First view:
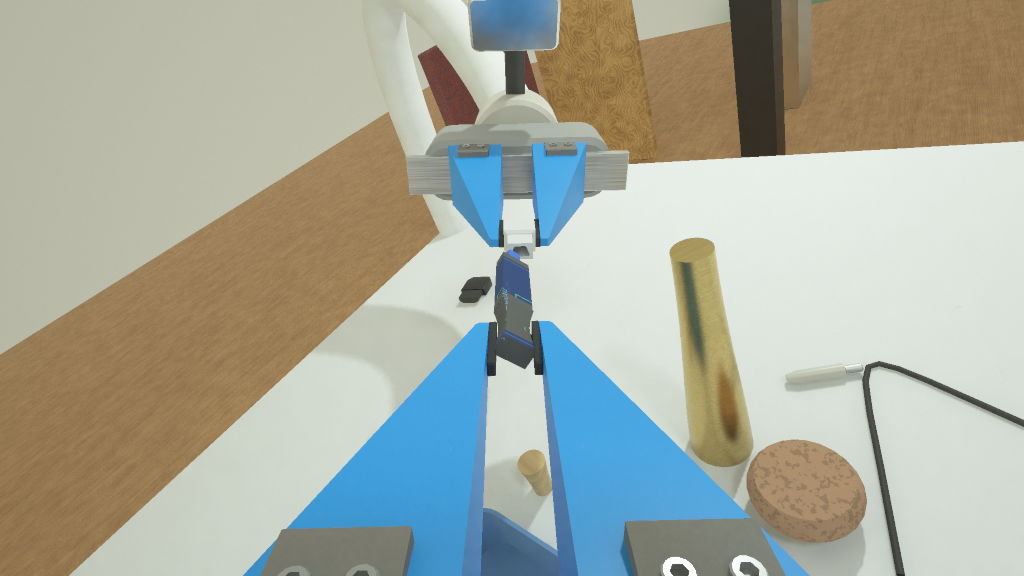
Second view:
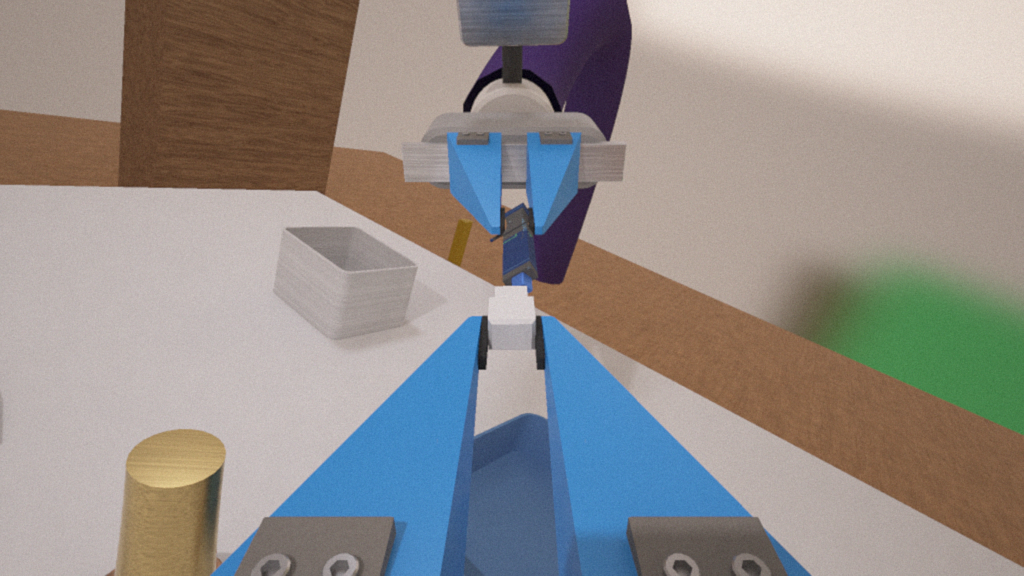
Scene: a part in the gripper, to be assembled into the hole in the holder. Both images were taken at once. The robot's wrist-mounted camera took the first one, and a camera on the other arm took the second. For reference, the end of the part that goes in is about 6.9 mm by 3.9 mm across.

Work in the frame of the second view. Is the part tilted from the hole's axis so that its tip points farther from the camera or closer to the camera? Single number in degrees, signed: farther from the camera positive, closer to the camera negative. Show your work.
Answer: Tip at [520, 291]
50 mm back along its center line: [517, 229]
If it were straight, that would be at [517, 236]
The difference has a component of 6.1 px closer to the camera
At about 2.34 px/mm, that's 6.1 / 2.34 = 2.6 mm
Its tail end leans asin(2.6 / 50) = 3° that way, so its tip points farther from the camera
Answer: 3
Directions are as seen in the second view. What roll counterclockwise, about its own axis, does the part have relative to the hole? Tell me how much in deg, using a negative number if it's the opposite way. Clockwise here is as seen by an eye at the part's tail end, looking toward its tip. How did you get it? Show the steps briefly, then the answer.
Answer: Across its tip, its midline runs from [511, 296] to [529, 286]
Matched to the hole, that would run from [510, 291] to [531, 291]
So it's rolled about 32° clockwise
Answer: -32
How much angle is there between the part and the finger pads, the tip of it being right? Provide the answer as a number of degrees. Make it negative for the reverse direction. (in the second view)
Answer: 0
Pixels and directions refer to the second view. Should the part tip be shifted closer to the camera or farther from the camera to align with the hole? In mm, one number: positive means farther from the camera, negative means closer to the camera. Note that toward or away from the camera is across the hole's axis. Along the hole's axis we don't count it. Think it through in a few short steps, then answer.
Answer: The second view: tip at [520, 291], hole at [510, 295]
The first view: tip at [512, 255], hole at [520, 251]
Let g be the gap along the axis, d the offset away from the second view's camera, and s the offset to the right in the second view
s ≈ 3.1 mm
In the second view it looks 1.4 mm out along the axis: 0.46 g - 0.89 d + 0.02 s = 1.4
In the first view it looks 1.5 mm out along the axis: 0.42 g + 0.91 d - 0.07 s = 1.5
Solving: g = 3.5 mm, d = 0.3 mm
Answer: -0.3
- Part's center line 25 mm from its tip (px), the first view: [512, 283]
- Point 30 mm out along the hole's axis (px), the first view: [522, 288]
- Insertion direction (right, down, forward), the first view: [-0.01, -0.48, 0.88]
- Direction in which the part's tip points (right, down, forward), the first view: [-0.01, -0.43, 0.90]
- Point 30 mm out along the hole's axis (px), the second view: [510, 258]
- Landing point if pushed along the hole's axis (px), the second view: [521, 296]
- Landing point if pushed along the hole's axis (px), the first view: [512, 252]
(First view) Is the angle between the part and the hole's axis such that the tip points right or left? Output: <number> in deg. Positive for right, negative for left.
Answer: 0
